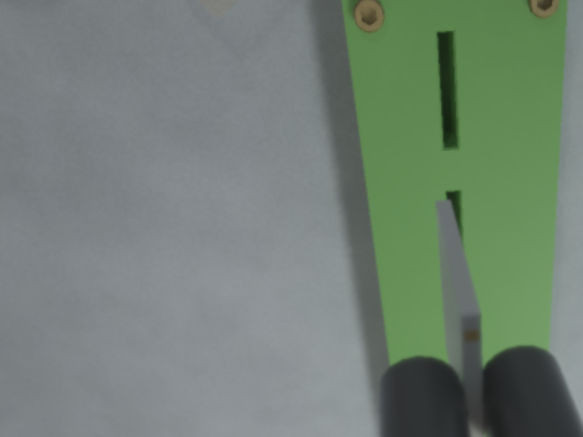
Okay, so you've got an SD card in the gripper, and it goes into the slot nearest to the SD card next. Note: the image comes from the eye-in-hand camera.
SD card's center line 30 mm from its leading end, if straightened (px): (471, 402)

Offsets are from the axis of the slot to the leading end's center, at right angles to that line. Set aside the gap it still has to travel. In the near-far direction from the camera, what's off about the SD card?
It's too far from the camera.

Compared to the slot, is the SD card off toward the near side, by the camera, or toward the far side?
Toward the far side, 4.4 mm.

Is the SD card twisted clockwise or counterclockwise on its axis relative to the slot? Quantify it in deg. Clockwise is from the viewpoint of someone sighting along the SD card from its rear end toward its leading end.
0°
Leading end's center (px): (447, 277)
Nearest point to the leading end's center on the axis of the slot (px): (496, 235)
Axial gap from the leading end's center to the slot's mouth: 76.7 mm
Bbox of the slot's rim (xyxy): [437, 31, 457, 148]
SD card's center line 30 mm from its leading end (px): (472, 396)
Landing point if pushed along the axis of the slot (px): (418, 122)

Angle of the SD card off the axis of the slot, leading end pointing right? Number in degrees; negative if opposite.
-1
